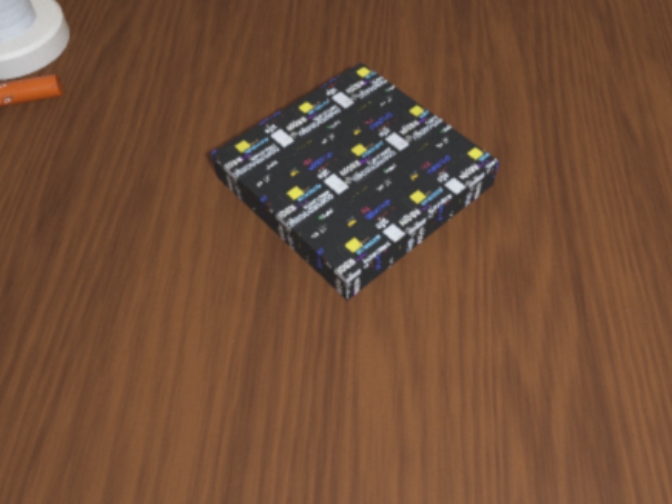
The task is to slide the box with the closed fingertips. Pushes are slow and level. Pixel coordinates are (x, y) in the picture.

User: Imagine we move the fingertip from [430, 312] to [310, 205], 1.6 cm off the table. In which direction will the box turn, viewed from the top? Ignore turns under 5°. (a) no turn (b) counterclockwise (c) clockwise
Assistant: c
